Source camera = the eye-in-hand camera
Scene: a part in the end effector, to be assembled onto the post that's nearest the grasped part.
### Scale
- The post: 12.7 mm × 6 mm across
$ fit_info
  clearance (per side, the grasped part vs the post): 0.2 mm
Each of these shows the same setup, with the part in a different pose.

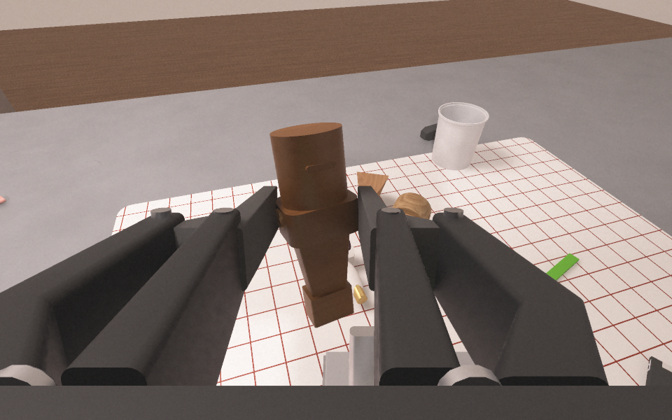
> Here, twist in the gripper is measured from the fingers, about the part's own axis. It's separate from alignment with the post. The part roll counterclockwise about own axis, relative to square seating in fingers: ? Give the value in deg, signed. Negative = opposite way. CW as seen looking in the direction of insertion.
+25
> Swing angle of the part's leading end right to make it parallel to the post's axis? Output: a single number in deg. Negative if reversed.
-5
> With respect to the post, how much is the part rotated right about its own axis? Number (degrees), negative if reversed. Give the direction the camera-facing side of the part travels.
+25
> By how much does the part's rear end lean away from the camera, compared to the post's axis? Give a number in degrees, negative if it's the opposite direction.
-1
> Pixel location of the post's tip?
x=364, y=331
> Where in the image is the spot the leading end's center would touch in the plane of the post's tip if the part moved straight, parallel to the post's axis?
x=330, y=329

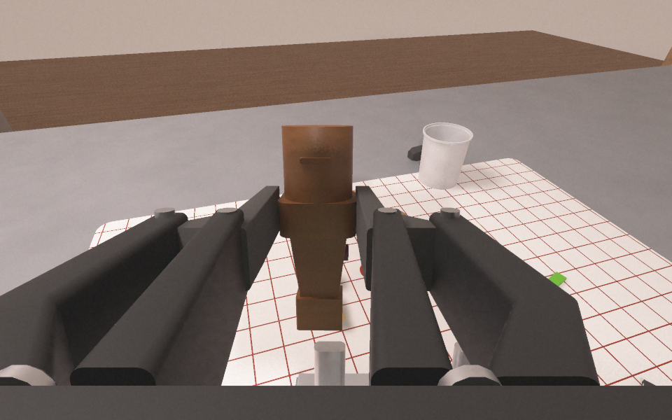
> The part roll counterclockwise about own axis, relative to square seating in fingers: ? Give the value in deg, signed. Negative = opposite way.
-1
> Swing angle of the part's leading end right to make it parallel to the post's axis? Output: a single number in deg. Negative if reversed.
0
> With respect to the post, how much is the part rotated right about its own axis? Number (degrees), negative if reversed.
-1
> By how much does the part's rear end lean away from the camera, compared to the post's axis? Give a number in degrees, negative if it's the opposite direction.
+2
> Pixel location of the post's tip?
x=329, y=346
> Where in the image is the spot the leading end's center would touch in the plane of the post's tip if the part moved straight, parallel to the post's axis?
x=320, y=341

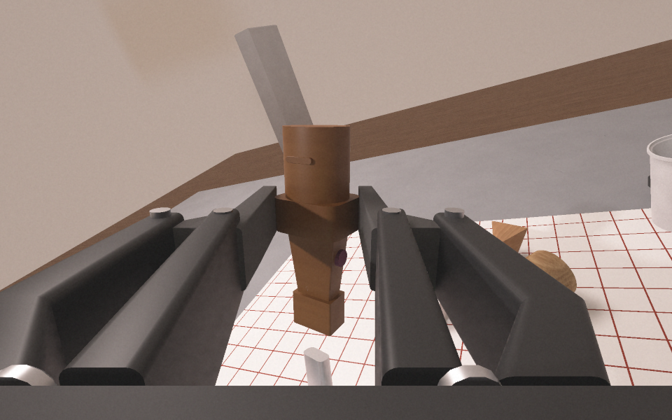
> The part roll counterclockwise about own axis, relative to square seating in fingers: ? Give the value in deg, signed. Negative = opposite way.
-32
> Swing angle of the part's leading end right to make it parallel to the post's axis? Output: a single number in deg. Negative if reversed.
+5
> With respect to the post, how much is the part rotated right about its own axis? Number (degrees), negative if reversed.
+13
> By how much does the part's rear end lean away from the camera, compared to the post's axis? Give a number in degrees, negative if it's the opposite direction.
-7
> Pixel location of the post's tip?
x=316, y=354
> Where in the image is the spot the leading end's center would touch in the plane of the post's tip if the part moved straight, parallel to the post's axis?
x=323, y=359

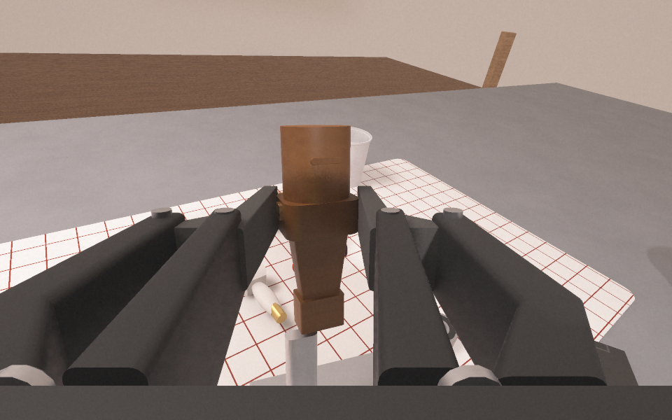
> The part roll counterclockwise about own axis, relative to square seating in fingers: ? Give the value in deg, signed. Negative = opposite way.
+22
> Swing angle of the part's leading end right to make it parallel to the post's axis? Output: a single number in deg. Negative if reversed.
-1
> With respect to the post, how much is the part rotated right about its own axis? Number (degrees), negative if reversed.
+2
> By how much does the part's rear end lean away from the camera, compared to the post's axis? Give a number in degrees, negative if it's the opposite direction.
0
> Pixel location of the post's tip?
x=301, y=333
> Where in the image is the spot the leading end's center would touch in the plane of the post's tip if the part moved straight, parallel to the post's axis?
x=318, y=326

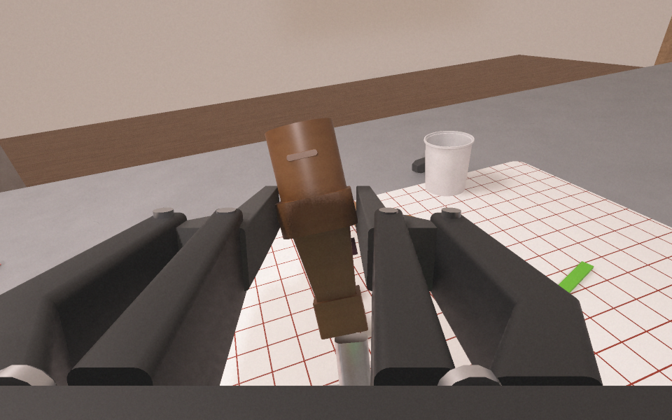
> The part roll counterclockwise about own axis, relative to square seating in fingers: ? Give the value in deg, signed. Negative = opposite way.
-1
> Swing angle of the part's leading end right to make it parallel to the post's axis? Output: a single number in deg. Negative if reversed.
-7
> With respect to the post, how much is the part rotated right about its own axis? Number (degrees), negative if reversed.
0
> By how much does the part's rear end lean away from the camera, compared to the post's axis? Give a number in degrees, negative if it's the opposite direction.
+5
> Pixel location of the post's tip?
x=351, y=338
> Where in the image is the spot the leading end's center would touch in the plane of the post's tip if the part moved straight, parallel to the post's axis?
x=345, y=337

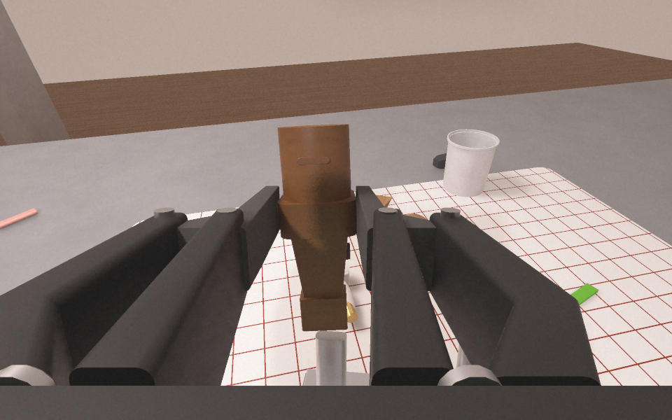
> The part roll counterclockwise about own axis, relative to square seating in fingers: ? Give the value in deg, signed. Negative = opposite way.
0
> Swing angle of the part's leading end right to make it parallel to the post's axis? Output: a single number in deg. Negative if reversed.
-3
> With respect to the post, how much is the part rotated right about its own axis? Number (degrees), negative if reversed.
+6
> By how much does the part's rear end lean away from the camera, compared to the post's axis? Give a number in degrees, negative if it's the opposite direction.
0
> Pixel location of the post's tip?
x=331, y=335
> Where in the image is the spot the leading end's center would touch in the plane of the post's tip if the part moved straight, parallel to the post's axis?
x=325, y=335

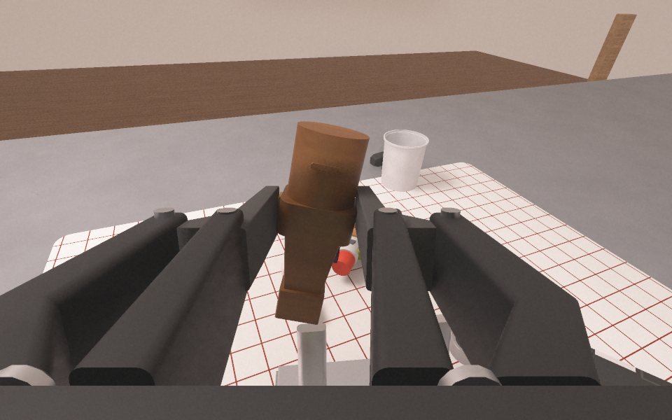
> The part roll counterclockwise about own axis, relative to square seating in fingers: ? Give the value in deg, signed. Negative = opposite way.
-1
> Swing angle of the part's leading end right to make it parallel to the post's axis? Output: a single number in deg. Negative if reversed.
+11
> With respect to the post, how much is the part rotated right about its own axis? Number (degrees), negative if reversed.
-7
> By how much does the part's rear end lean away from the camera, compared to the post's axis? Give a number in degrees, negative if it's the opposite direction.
-8
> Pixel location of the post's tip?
x=311, y=327
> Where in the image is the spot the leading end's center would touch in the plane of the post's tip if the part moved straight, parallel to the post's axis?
x=298, y=330

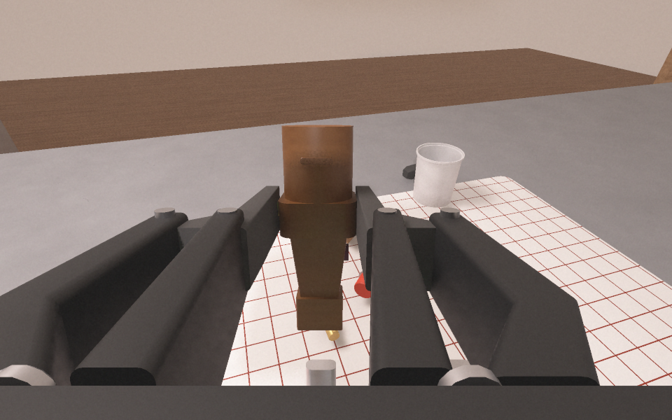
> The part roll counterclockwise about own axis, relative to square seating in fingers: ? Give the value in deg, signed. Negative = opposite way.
0
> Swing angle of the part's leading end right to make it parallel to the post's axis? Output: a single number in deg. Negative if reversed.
0
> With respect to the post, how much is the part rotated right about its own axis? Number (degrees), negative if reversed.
0
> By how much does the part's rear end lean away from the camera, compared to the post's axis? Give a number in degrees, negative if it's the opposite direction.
0
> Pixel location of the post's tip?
x=321, y=364
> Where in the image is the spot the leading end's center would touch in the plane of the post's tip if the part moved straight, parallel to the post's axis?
x=321, y=364
